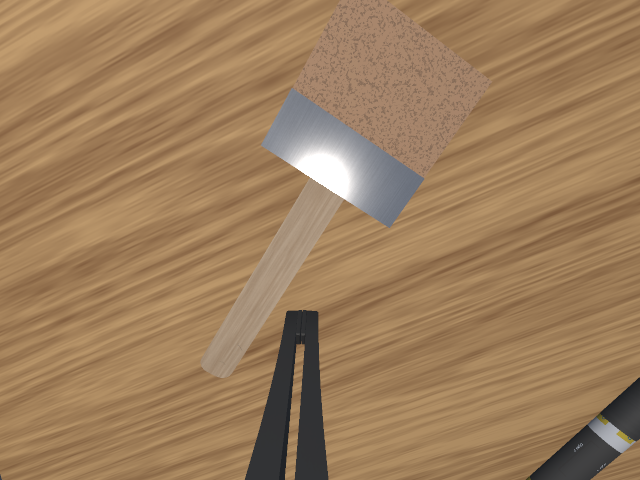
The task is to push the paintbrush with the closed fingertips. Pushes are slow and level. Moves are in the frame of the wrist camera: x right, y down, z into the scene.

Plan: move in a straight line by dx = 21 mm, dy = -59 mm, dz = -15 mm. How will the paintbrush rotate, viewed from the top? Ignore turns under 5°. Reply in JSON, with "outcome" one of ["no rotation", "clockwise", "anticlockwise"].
{"outcome": "no rotation"}

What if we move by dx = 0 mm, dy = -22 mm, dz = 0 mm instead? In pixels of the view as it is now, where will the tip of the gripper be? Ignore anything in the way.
(302, 272)
